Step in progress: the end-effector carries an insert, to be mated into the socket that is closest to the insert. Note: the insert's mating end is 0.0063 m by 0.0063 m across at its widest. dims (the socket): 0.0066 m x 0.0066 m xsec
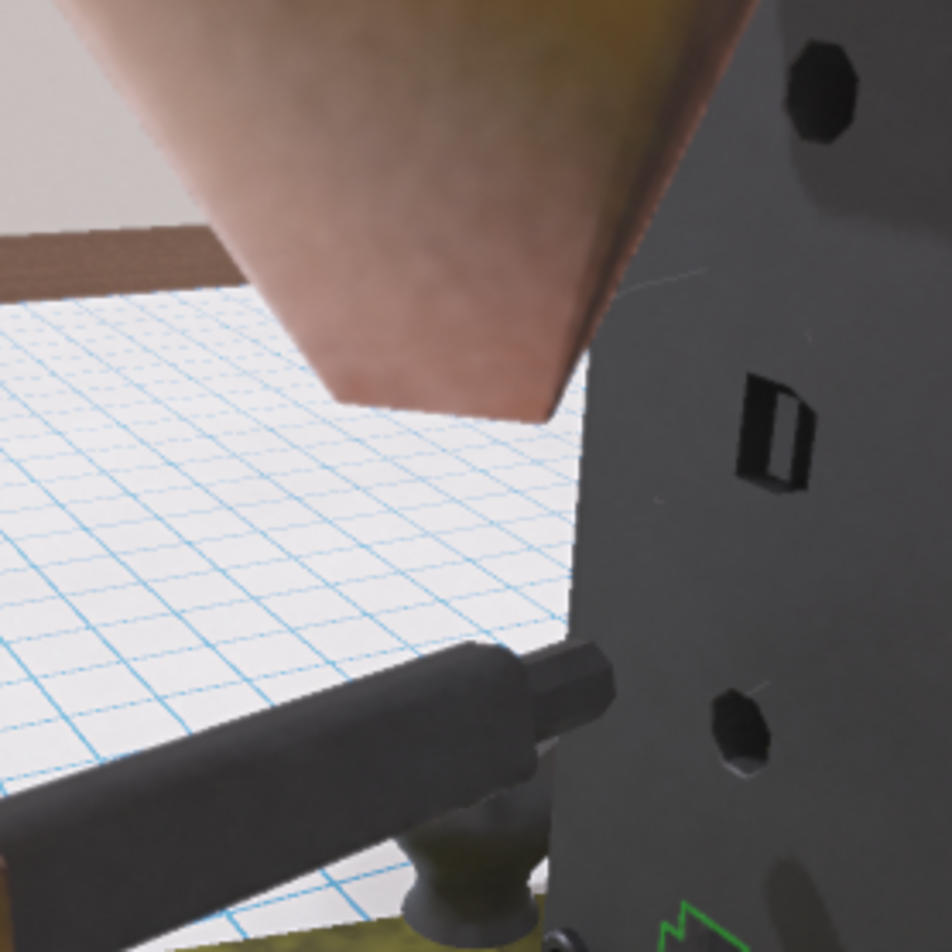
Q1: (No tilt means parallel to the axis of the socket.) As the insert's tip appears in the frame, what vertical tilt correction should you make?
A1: Tip tilted down

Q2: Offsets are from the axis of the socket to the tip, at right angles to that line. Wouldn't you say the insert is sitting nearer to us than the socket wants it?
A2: No

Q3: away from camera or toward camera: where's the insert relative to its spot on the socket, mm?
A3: away from camera, 2.7 mm

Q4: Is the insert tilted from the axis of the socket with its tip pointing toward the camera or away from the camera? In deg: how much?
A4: 7 deg away

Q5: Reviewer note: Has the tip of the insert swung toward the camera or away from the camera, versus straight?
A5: The tip has swung 7° away from the camera.

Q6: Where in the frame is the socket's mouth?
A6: x=739, y=733

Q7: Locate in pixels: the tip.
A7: x=586, y=677

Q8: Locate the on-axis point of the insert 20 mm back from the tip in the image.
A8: x=395, y=749

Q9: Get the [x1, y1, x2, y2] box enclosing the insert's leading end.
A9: [556, 637, 617, 716]

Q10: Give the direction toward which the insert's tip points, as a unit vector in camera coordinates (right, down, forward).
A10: [0.72, -0.24, 0.65]

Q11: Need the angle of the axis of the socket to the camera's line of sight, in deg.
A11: 50

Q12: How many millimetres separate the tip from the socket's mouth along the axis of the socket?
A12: 11.1 mm

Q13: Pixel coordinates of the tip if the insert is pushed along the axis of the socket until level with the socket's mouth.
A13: x=691, y=649
